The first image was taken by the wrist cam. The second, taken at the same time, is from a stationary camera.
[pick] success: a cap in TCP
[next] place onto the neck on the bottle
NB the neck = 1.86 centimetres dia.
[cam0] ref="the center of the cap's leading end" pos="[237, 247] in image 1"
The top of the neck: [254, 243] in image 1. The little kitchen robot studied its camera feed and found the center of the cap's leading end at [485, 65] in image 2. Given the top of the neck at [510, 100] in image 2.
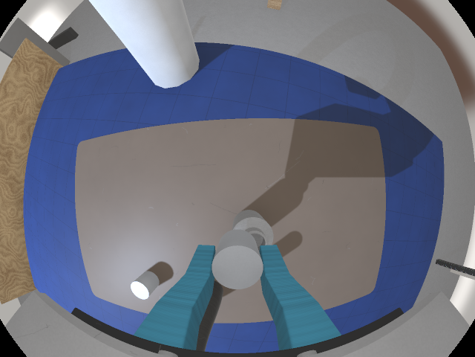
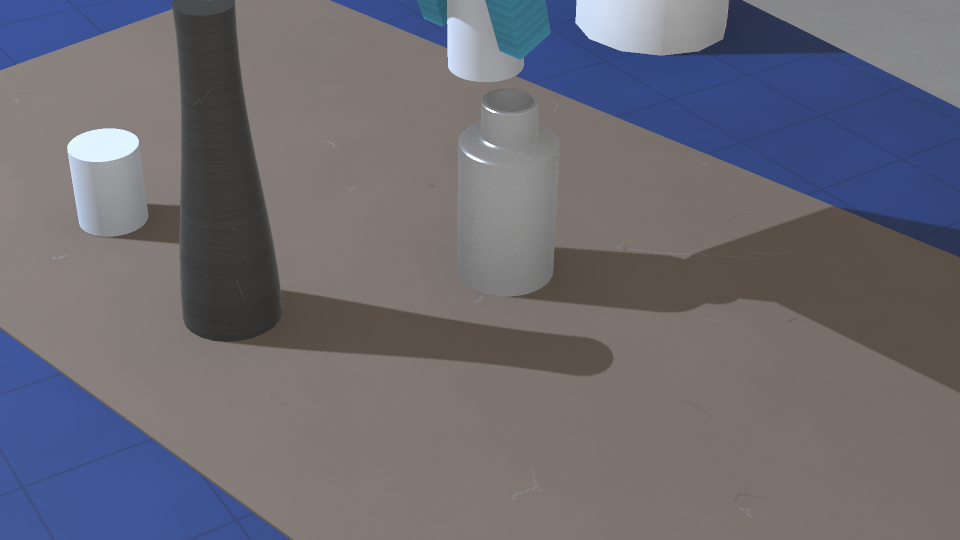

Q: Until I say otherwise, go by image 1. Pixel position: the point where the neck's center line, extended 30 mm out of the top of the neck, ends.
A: [259, 261]
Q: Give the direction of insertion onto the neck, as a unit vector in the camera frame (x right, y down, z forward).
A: [0.00, 0.07, 1.00]
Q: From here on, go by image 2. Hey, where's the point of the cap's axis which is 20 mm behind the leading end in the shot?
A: [485, 7]
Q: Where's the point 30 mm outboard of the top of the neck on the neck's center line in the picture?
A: [512, 12]
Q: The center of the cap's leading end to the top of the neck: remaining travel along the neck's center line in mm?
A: 8.2 mm
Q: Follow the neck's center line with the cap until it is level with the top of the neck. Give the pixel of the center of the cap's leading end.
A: [485, 88]
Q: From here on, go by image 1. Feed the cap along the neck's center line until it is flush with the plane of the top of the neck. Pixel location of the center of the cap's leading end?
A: [237, 243]
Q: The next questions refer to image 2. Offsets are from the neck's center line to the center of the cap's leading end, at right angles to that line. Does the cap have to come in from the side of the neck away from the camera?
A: Yes
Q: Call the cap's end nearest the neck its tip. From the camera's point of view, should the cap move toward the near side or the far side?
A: Toward the near side.
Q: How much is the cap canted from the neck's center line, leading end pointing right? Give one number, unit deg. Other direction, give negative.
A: 1
